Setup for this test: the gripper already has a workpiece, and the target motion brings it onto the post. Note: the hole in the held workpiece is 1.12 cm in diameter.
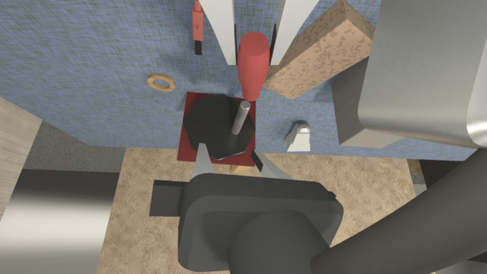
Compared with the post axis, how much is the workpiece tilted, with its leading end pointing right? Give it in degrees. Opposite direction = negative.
8

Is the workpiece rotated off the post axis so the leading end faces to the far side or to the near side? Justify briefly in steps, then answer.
Leading end at [250, 93]
50 mm back along its center line: [253, 59]
If it were straight, that would be at [266, 53]
The difference has a component of 10.1 px to the near side
At about 1.14 px/mm, that's 10.1 / 1.14 = 8.9 mm
Its back end leans asin(8.9 / 50) = 10° that way, so its leading end points to the far side
Answer: Far side
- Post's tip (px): [245, 104]
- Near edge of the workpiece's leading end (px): [247, 100]
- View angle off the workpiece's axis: 26°
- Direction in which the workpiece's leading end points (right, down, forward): [0.00, 0.25, 0.97]
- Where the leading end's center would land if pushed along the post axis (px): [245, 106]
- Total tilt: 13°
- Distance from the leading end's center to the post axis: 2.2 mm
